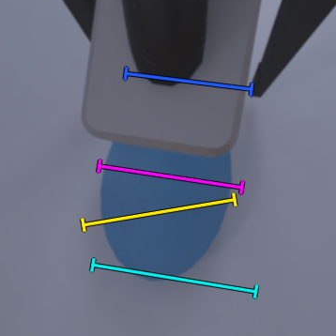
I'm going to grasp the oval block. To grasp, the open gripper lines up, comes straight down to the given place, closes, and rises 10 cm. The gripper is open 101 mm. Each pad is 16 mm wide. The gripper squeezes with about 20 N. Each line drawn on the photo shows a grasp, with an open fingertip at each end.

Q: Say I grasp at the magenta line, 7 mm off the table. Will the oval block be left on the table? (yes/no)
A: no
